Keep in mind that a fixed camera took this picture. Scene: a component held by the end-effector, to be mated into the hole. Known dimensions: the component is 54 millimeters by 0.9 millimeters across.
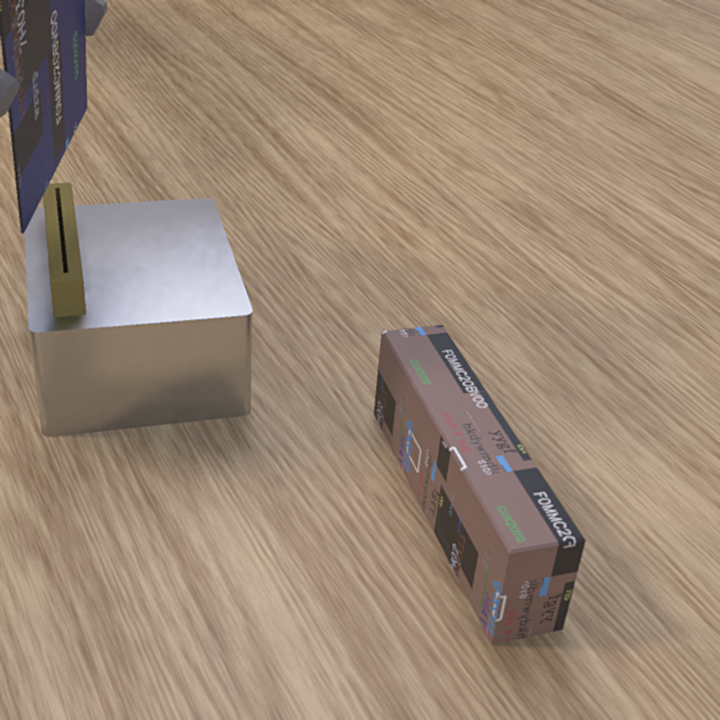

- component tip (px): [55, 167]
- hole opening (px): [61, 227]
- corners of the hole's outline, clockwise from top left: [55, 189], [59, 188], [68, 271], [63, 271]
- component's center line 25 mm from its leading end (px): [51, 103]
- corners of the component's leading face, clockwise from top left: [83, 110], [86, 111], [25, 230], [22, 229]
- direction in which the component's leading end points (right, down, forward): [-0.18, 0.57, 0.80]
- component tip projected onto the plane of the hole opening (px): [60, 220]
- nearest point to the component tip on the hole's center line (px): [56, 174]
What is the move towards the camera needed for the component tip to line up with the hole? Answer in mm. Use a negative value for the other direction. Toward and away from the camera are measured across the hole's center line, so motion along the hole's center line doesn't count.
4.8
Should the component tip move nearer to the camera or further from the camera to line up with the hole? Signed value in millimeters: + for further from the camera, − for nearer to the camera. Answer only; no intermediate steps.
-4.8
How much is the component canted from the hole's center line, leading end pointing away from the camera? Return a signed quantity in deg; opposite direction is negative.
21
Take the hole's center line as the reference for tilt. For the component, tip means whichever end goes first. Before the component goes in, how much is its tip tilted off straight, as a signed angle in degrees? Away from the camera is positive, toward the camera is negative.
+21°
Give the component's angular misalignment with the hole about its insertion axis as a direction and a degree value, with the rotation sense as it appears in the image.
clockwise 23 deg
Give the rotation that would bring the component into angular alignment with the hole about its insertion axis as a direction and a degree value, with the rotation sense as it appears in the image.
anticlockwise 23 deg
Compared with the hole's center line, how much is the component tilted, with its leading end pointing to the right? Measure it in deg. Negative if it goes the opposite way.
-1
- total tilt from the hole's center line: 21°
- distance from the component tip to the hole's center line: 4.8 mm
